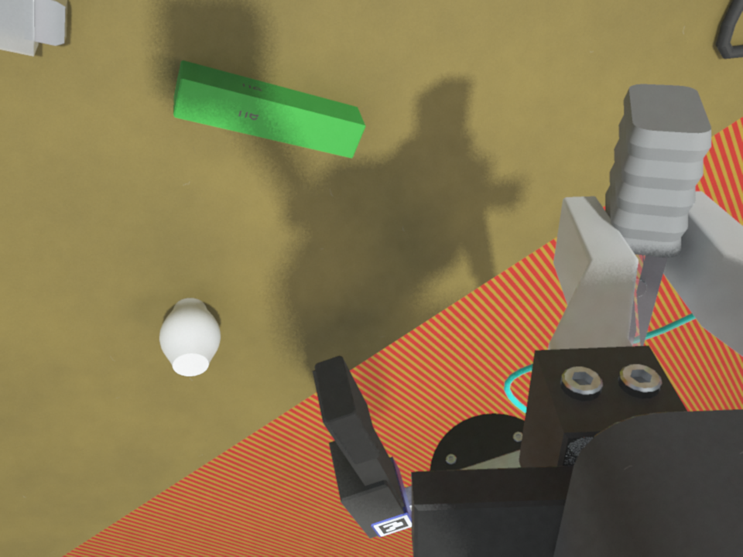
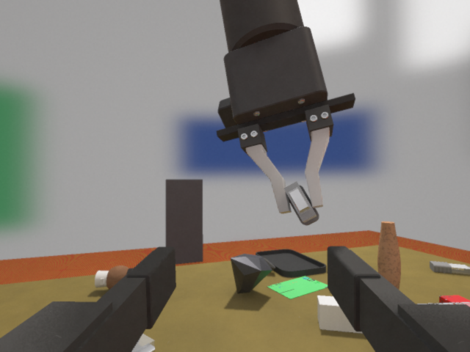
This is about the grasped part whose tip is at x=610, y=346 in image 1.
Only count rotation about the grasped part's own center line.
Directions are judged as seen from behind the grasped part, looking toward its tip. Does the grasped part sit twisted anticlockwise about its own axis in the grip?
No
